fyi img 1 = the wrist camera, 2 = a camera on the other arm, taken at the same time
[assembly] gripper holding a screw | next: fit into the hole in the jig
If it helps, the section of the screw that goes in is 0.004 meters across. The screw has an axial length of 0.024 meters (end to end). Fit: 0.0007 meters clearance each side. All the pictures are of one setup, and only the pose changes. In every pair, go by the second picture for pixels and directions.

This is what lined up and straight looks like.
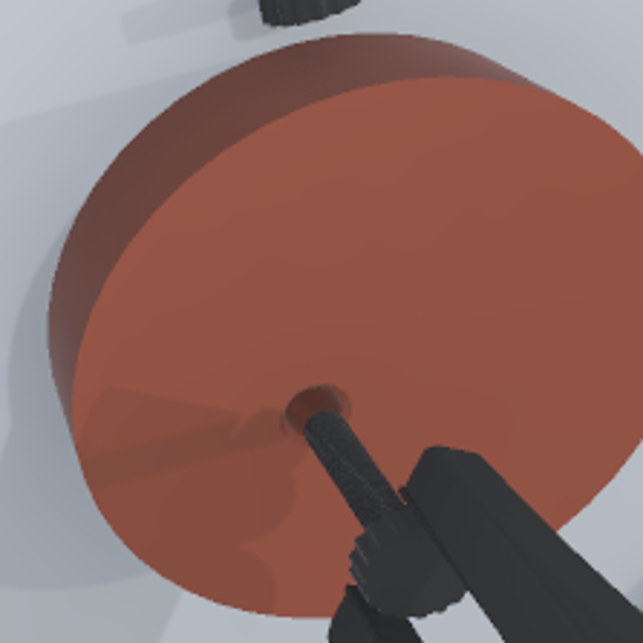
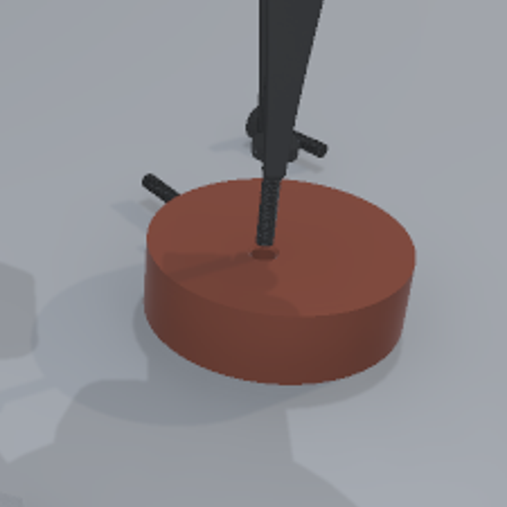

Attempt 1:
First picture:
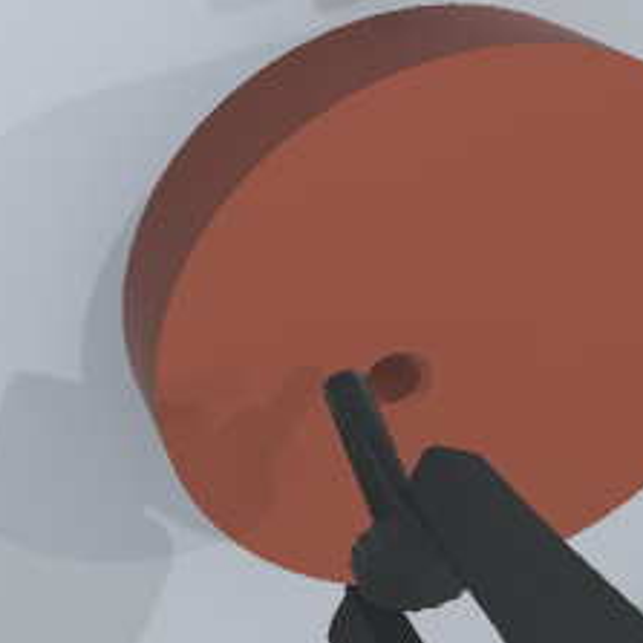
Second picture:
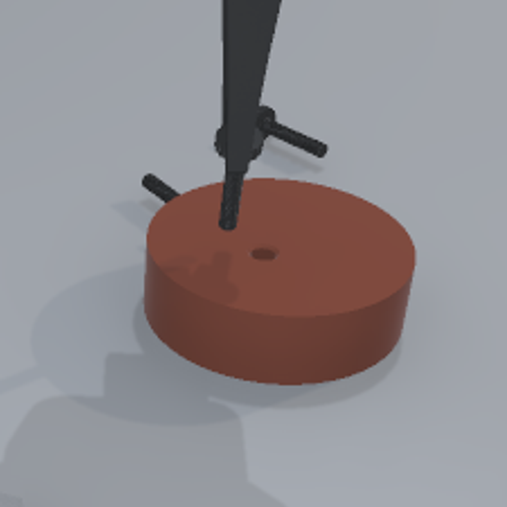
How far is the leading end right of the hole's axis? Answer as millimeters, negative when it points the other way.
-8

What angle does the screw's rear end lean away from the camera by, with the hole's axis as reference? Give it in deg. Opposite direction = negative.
-12

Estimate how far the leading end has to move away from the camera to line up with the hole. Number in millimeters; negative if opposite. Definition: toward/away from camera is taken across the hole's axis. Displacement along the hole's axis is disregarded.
0

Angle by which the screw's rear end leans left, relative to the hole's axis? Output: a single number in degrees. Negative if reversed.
-2

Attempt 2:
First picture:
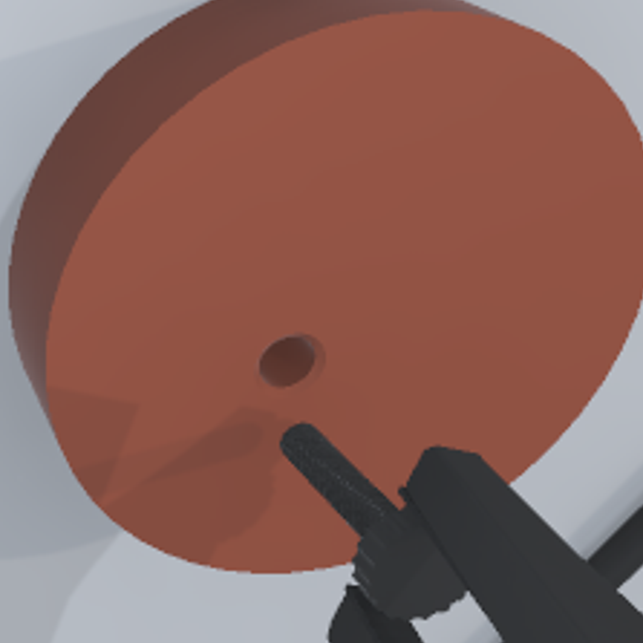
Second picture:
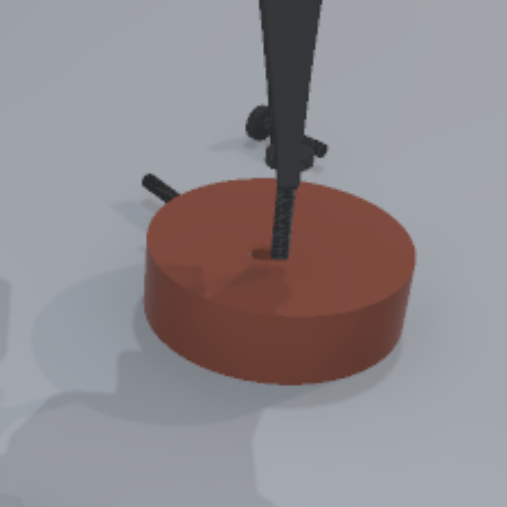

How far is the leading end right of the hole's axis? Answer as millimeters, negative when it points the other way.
3

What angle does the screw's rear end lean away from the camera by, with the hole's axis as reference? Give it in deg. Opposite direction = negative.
5

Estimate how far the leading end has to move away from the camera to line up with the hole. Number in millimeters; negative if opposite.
6

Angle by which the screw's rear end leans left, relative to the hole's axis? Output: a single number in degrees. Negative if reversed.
1

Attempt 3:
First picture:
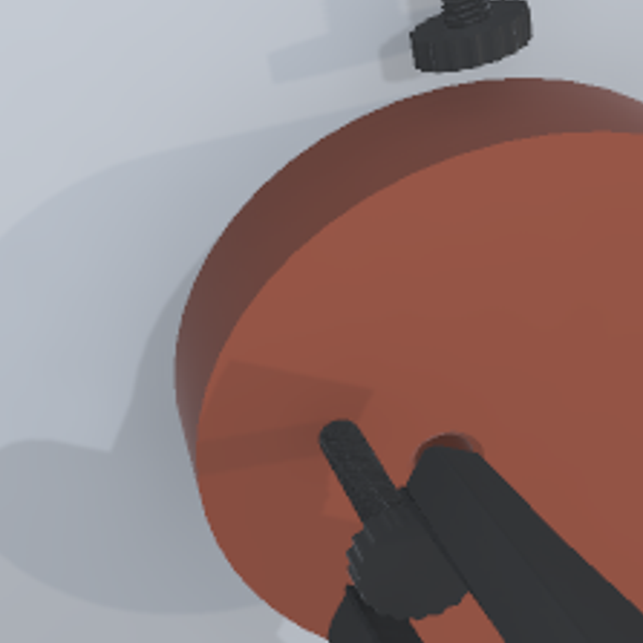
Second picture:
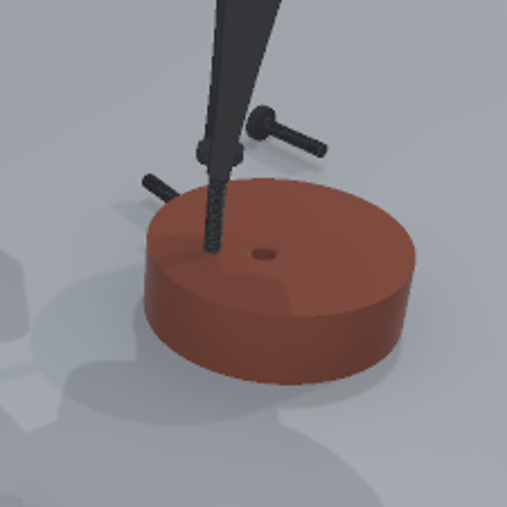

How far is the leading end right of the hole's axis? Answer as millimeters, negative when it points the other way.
-11

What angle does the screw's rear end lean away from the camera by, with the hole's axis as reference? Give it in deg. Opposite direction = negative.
4

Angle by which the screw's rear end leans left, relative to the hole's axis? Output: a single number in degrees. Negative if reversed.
0

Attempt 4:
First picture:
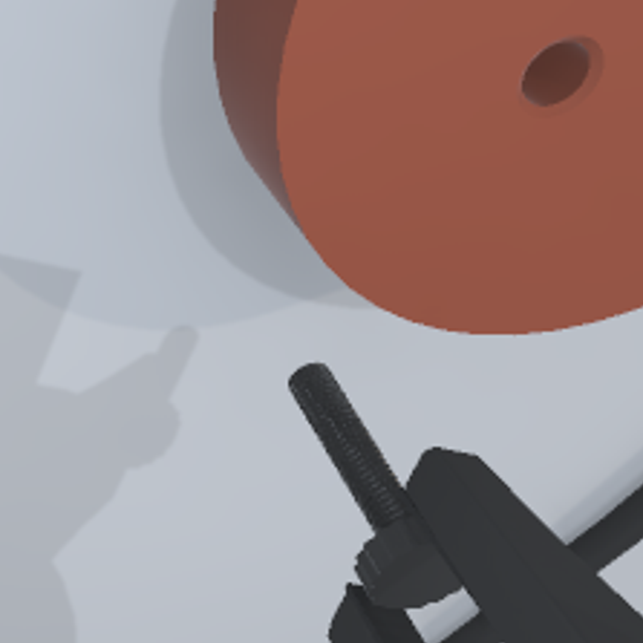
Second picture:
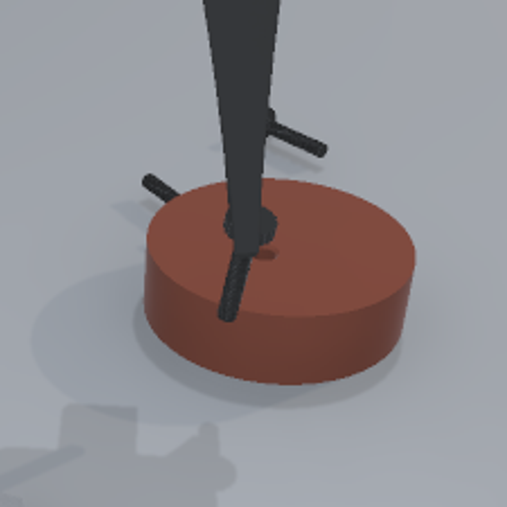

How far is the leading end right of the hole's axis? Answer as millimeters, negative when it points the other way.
-6

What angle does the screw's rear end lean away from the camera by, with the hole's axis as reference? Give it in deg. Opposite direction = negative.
-6

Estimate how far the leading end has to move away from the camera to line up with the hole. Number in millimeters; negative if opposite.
31

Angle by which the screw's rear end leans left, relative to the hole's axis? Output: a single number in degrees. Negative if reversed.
-7

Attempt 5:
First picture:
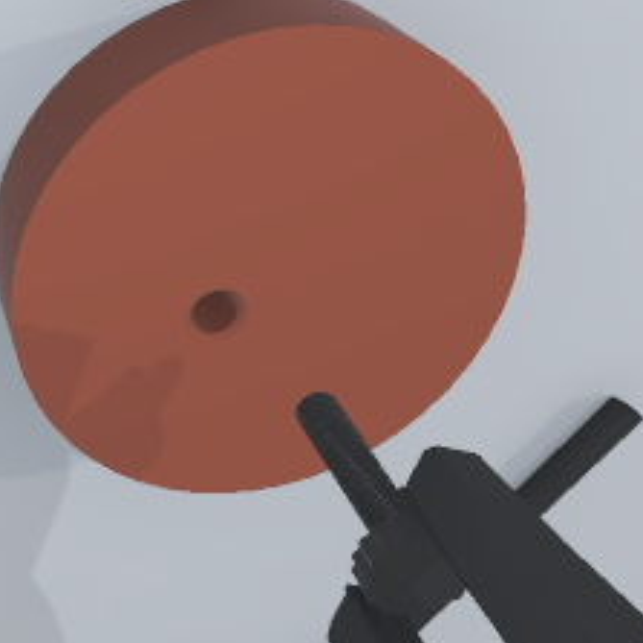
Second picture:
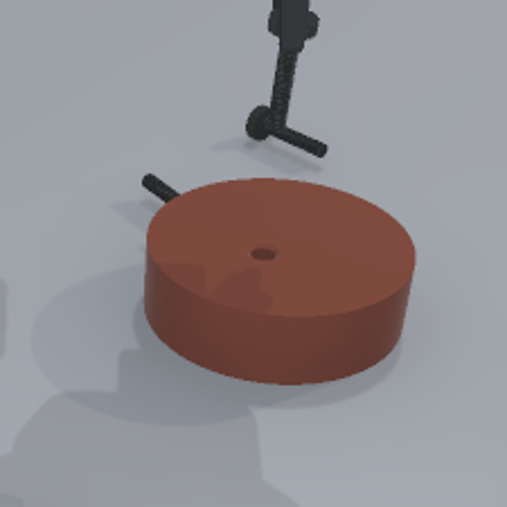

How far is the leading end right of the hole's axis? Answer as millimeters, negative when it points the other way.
0

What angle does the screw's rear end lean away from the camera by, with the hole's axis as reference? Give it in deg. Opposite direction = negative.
-2

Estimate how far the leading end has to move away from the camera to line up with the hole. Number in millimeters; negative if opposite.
-4

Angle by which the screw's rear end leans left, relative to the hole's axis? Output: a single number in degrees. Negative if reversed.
-3
